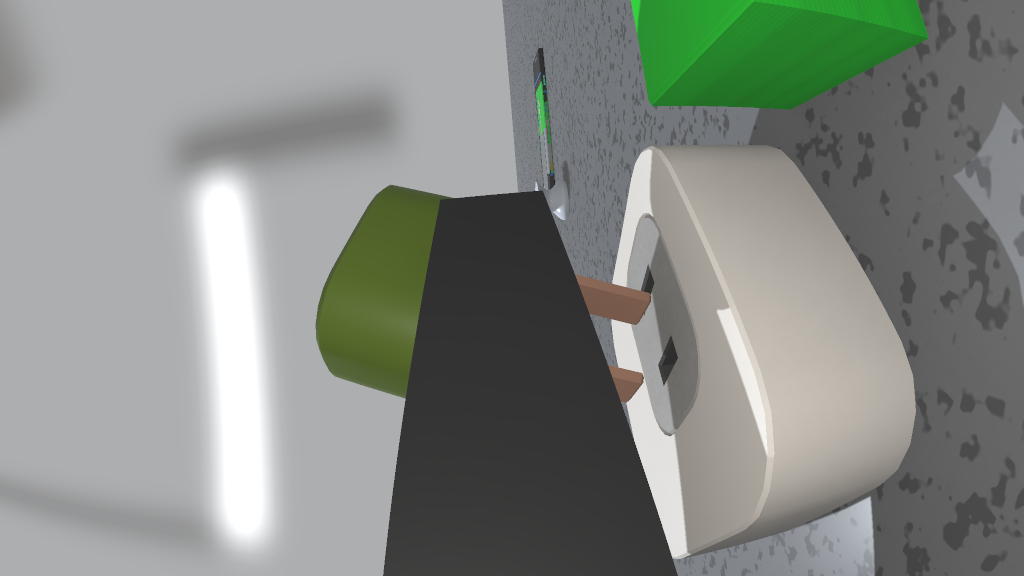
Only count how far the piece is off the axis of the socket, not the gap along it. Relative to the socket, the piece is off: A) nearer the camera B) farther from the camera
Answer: A

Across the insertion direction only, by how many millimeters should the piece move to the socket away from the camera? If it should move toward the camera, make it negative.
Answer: +4.2 mm

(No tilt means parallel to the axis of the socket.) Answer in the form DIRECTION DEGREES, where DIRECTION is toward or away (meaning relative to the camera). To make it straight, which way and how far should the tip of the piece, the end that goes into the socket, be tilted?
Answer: away 3

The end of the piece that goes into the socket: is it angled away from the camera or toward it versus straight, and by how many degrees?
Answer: Toward the camera, 3°

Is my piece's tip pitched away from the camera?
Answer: No.

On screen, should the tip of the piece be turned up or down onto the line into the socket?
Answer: up

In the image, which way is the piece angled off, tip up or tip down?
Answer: Tip down

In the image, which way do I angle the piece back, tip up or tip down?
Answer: Tip up

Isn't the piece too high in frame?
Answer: No

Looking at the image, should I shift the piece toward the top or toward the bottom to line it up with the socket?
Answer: Shift it toward the top of the image.

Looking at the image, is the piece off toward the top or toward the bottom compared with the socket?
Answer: It's off toward the bottom of the image.
